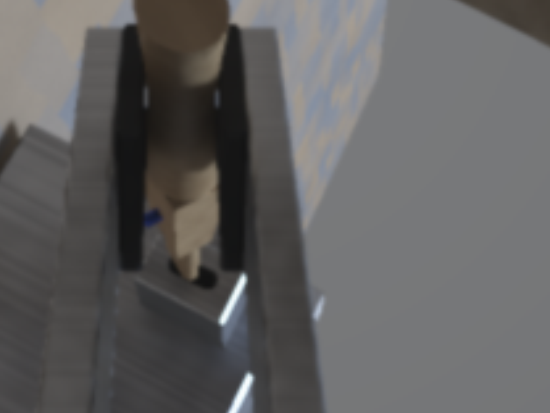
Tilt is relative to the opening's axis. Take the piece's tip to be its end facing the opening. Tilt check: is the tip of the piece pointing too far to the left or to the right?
left
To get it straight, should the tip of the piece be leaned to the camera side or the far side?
Lean it 4.1° to the far side.
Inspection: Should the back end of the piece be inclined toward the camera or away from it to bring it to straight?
The back end should be inclined 4.1° toward the camera.
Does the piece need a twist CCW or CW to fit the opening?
It needs a 32.9° twist CCW.
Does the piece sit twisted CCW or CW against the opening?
It sits twisted 32.9° CW.
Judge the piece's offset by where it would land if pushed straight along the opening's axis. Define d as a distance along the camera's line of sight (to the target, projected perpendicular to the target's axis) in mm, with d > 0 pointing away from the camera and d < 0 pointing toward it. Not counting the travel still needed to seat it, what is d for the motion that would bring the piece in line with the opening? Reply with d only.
-1
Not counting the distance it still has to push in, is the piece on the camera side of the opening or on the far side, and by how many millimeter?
On the far side, 1 mm.
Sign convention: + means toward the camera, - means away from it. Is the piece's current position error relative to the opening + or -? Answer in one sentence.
The error is -.
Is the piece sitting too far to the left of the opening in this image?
Yes
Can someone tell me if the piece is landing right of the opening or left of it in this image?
It's landing left of it.
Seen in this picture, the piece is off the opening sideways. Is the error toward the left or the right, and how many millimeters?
Toward the left, 1 mm
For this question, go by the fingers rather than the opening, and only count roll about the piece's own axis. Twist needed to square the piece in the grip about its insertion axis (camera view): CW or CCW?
CW
